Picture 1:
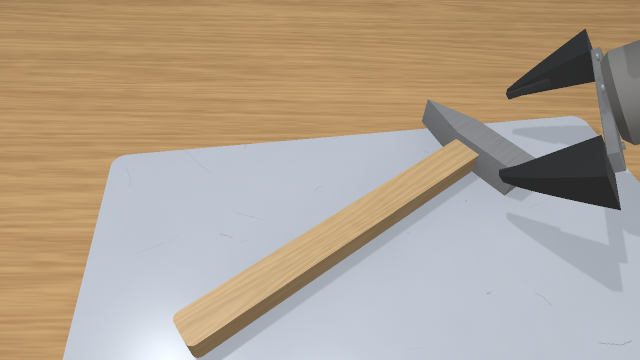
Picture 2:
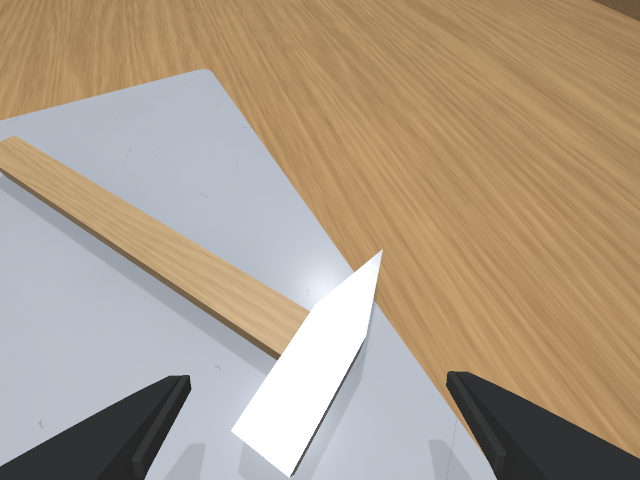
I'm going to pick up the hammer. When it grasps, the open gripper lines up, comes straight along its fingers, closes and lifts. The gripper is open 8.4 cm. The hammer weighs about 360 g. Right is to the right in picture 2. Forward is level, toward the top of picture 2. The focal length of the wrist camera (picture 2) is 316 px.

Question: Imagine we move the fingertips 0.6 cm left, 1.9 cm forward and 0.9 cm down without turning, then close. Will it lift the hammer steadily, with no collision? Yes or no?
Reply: No

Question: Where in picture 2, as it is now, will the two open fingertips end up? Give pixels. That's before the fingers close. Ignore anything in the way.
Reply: (194, 332) and (411, 329)

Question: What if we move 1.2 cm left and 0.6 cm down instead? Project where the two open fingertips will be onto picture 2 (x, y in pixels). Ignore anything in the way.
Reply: (160, 385) and (404, 381)
